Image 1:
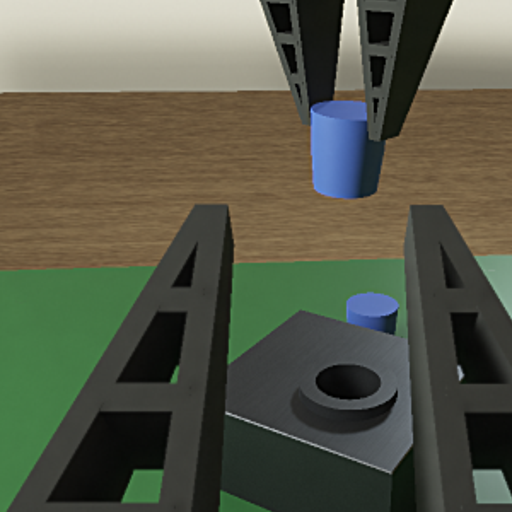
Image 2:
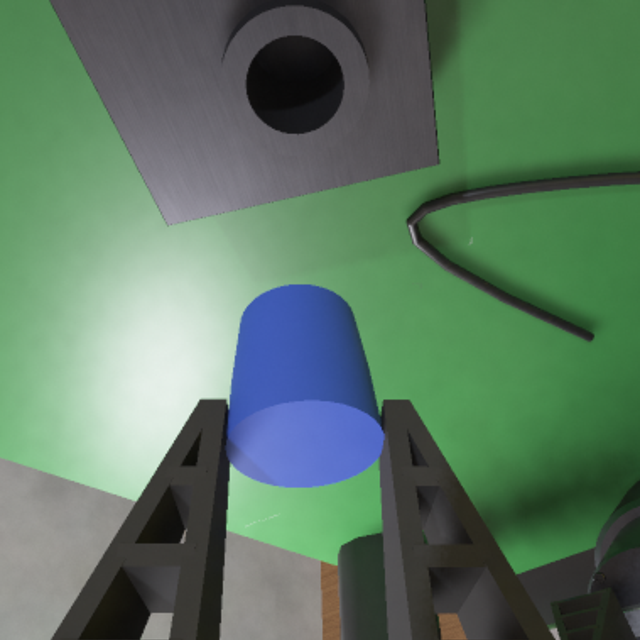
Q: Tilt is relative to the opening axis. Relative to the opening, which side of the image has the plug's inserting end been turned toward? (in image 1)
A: Left

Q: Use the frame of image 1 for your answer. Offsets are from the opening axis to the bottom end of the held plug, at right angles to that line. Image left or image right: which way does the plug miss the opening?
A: Image left

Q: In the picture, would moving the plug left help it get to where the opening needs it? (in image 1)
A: No

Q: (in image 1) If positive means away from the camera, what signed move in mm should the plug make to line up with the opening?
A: +4 mm
